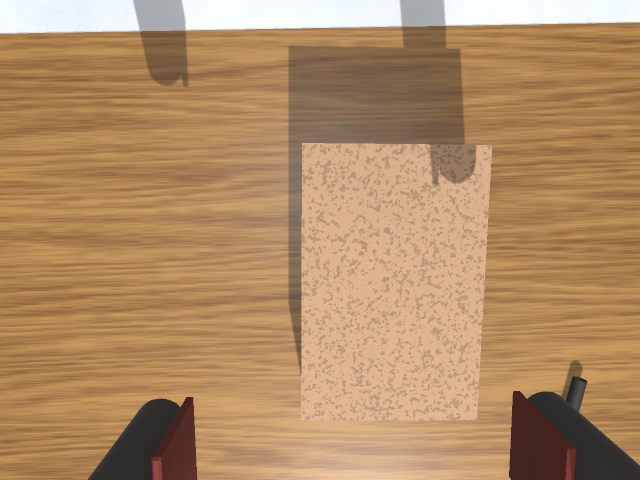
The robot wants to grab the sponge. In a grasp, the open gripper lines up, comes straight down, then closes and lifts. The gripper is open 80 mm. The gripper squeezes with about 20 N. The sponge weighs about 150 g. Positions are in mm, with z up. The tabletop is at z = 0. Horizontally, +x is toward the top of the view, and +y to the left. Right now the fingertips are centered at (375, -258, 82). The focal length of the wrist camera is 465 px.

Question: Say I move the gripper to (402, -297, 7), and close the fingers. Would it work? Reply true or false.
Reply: false

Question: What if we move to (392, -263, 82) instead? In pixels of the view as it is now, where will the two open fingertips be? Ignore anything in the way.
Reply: (214, 374) and (534, 369)

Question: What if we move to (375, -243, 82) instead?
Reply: (134, 440) and (449, 434)

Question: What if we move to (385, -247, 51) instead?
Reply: (183, 357) and (436, 353)

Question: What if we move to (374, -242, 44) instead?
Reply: (174, 379) and (413, 375)

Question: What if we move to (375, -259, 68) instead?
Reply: (209, 411) and (489, 406)
